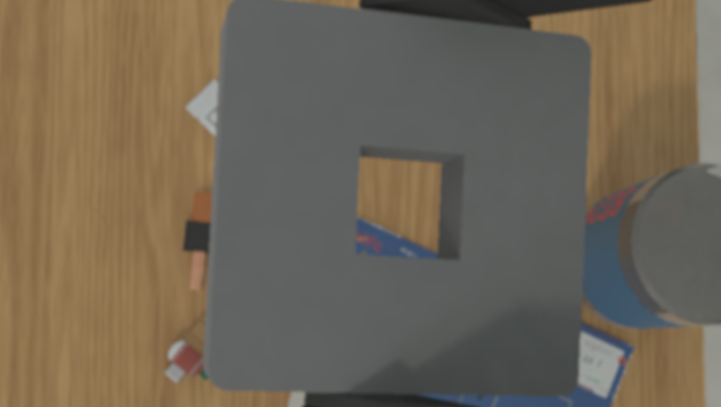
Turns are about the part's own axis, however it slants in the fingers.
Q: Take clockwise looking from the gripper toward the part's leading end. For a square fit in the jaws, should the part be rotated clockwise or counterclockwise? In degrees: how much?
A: clockwise, 5°
